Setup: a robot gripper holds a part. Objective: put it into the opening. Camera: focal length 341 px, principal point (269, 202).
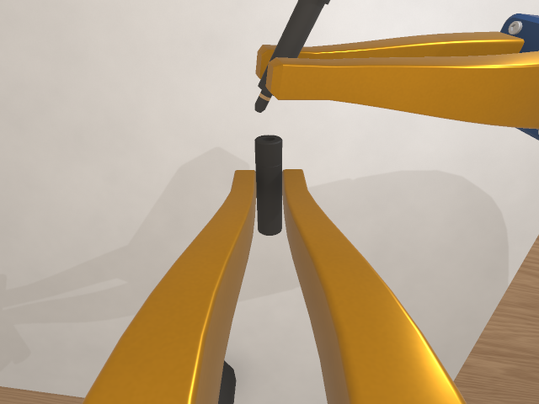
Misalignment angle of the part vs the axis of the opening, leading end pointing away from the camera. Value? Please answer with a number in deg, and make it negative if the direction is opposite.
+2
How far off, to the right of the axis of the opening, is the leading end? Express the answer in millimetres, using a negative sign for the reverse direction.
-3.3
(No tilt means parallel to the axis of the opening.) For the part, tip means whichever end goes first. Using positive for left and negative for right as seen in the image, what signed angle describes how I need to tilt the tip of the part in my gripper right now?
-28°
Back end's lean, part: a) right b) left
a
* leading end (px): (257, 111)
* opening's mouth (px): (268, 138)
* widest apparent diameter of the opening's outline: 12 px
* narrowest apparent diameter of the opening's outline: 4 px
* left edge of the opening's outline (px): (262, 138)
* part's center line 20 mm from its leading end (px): (287, 51)
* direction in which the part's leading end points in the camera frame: [-0.45, 0.77, 0.45]
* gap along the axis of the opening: 9.2 mm
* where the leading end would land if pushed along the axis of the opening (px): (258, 138)
